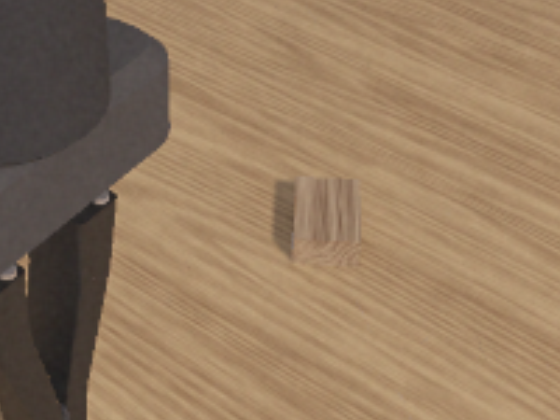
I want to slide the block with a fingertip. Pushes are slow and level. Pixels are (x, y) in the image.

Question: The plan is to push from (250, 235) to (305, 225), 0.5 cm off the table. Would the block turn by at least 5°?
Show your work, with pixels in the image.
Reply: In the image, it goes mostly right.
The center of mass is at (326, 220).
The push's line passes through the center of mass.
Pushing right, through the center of mass, slides it with almost no turn.
Answer: No
